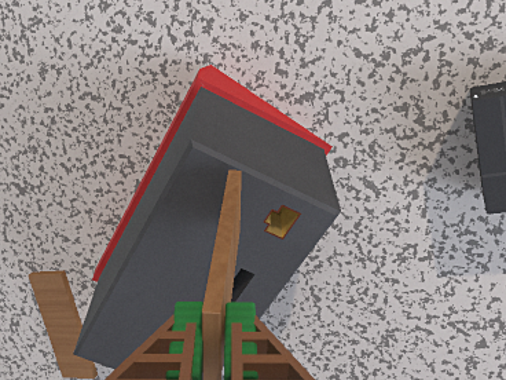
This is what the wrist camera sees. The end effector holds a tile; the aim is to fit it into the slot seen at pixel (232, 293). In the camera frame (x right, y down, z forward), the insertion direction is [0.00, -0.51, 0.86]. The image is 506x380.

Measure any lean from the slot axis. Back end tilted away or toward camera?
toward
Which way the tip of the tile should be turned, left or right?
It should be turned to the left.
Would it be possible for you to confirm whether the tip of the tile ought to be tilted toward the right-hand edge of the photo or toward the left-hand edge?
It ought to be tilted toward the left-hand edge.
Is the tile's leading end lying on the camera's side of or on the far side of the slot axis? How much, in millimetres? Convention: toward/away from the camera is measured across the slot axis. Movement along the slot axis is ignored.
46 mm to the camera's side
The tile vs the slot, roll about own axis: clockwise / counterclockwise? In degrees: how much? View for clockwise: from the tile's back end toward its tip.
27 deg counterclockwise
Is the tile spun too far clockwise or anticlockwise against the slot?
anticlockwise
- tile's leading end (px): (234, 200)
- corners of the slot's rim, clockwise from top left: (241, 268), (255, 274), (224, 317), (211, 311)
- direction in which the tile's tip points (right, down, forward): [0.07, -0.48, 0.87]
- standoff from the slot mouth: 5 mm
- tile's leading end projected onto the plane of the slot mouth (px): (234, 193)
